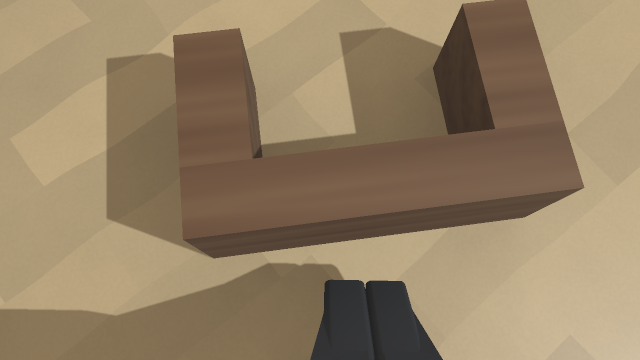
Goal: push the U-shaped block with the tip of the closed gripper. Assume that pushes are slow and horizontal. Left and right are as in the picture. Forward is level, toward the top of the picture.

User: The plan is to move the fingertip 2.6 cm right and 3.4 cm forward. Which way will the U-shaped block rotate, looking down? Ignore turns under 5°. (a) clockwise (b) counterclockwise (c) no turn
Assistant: b
